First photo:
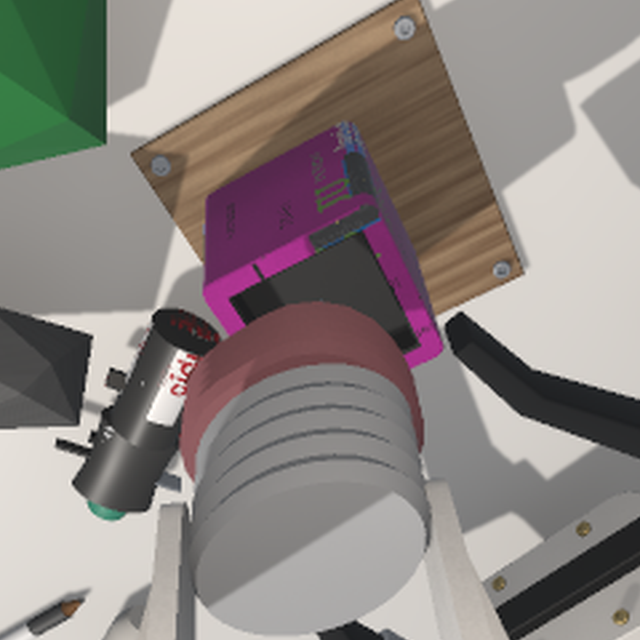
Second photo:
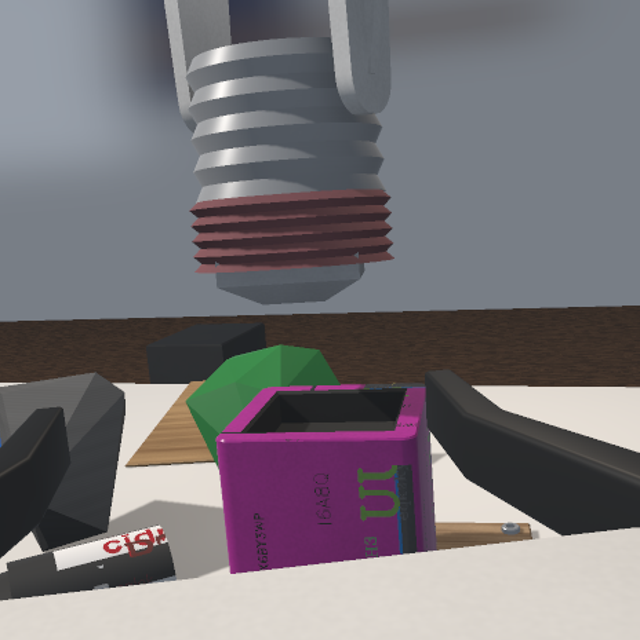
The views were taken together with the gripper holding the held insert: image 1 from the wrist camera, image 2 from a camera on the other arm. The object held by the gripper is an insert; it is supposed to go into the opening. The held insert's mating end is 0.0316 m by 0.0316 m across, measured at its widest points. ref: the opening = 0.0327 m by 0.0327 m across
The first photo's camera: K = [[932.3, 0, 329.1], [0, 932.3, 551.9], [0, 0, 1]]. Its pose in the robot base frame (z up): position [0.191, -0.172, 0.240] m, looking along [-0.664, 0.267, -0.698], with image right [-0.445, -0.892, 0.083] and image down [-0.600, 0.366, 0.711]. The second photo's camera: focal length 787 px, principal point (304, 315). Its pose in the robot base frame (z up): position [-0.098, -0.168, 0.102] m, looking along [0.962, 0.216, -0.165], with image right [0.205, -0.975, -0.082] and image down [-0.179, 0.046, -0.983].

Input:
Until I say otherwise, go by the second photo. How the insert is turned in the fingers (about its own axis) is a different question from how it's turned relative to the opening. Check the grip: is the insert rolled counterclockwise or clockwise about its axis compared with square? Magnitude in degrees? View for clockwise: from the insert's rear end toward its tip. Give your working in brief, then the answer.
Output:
Across its tip, its midline runs from (268, 301) to (327, 298)
Square in the fingers, that would run from (274, 300) to (322, 300)
So it's rolled about 30° counterclockwise
=> Counterclockwise, 30 deg
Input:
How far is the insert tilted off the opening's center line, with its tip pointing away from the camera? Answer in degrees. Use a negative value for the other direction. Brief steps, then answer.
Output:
If it were straight, the insert would be seen about 82° from end-on
It's seen about 85° from end-on
Its rear end leans 85 - 82 = 3° away from the camera, so its tip points towards the camera
=> -3
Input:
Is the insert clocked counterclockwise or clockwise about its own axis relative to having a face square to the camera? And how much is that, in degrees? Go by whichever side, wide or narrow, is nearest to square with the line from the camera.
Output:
Clockwise, 7 deg
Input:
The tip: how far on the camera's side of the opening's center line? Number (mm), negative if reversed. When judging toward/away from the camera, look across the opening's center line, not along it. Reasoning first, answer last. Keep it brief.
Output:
The second photo: tip at (297, 300), opening at (329, 408)
The first photo: tip at (299, 382), opening at (327, 323)
Let g be the gap along the axis, d the offset away from the second photo's camera, and s the offset to the right in the second photo
s ≈ -5.4 mm
In the second photo it looks 26.4 mm out along the axis: 0.96 g + 0.28 d = 26.4
In the first photo it looks 11.3 mm out along the axis: 0.53 g - 0.72 d - 0.44 s = 11.3
Solving: g = 25.6 mm, d = 6.5 mm
=> -6.5
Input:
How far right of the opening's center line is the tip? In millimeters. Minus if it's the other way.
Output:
-5.4
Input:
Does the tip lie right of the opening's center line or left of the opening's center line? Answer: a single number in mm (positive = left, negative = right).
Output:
5.4
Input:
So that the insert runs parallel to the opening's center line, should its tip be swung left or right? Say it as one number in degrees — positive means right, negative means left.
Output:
1
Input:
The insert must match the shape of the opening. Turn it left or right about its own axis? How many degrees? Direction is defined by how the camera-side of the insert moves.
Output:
Left, 6 deg
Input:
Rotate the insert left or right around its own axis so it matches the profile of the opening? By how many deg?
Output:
Left, 6 deg
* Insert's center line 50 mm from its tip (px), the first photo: (307, 537)
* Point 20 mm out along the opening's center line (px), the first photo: (335, 372)
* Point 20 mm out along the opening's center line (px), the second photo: (322, 326)
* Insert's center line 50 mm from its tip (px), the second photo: (282, 86)
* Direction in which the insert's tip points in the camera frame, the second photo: [0.07, 0.99, 0.10]
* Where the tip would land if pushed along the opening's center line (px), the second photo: (306, 403)
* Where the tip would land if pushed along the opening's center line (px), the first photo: (292, 318)
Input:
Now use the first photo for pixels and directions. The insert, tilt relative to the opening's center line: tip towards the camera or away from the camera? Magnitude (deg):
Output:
Away, 3 deg
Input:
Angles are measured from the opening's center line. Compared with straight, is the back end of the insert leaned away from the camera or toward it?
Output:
Toward the camera
